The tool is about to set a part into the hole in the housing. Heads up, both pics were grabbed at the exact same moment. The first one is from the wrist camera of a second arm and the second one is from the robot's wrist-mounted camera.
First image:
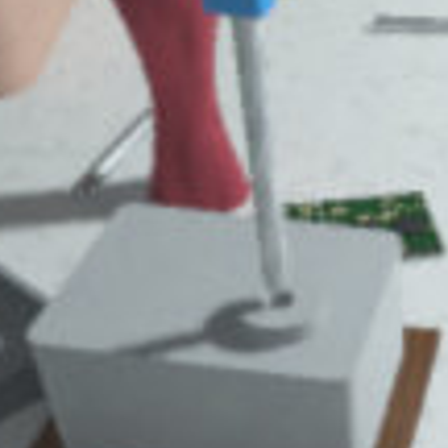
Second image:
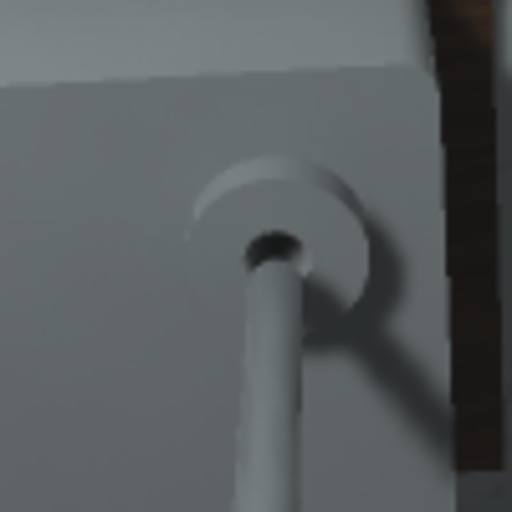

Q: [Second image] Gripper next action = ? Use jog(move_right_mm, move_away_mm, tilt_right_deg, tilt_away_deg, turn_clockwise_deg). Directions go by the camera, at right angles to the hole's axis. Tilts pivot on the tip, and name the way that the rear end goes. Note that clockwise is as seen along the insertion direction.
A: jog(0.0, 0.0, 0, 0, 0)
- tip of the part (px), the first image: [277, 290]
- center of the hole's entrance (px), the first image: [278, 299]
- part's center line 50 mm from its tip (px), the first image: [252, 65]
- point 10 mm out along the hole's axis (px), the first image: [274, 260]
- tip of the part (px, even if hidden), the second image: [277, 271]
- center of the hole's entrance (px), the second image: [277, 260]
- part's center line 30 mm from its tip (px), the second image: [269, 449]
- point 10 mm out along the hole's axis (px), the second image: [275, 311]
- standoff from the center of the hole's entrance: 2 mm
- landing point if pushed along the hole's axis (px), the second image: [277, 260]
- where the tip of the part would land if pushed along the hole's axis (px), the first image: [278, 299]
